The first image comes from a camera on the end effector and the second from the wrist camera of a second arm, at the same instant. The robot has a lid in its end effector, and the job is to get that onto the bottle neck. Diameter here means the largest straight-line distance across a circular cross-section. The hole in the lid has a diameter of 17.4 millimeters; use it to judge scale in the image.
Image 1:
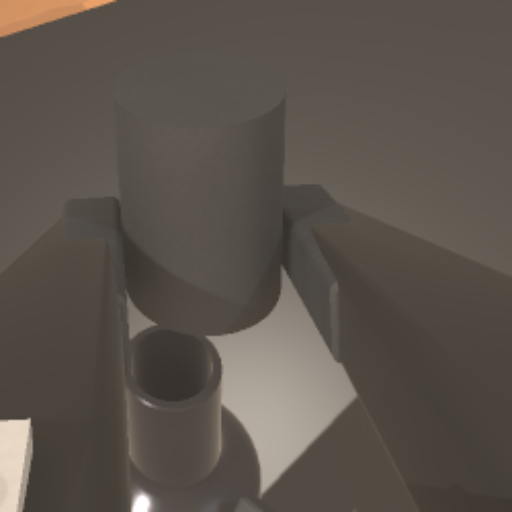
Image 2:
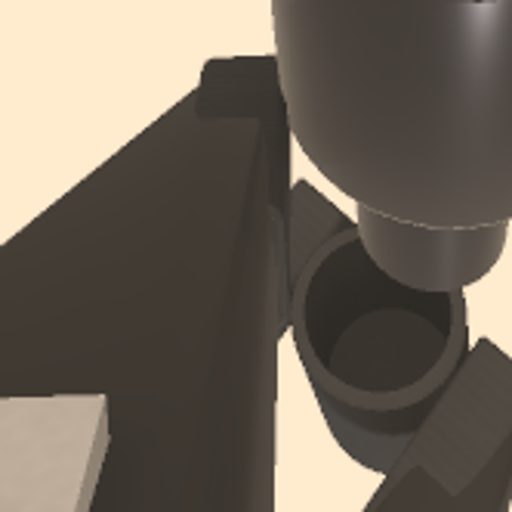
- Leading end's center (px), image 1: [201, 280]
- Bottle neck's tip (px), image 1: [170, 363]
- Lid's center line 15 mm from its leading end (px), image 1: [199, 186]
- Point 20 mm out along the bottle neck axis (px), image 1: [167, 269]
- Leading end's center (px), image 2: [377, 310]
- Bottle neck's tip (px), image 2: [431, 218]
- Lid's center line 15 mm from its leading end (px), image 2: [387, 352]
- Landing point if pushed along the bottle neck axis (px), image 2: [376, 217]
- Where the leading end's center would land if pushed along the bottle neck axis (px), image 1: [202, 384]
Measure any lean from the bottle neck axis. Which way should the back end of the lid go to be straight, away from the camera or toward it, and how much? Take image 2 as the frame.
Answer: Toward the camera, 6 degrees.
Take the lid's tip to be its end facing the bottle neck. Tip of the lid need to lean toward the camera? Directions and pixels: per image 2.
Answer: No
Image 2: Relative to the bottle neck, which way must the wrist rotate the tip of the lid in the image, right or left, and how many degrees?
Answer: Right, 4 degrees
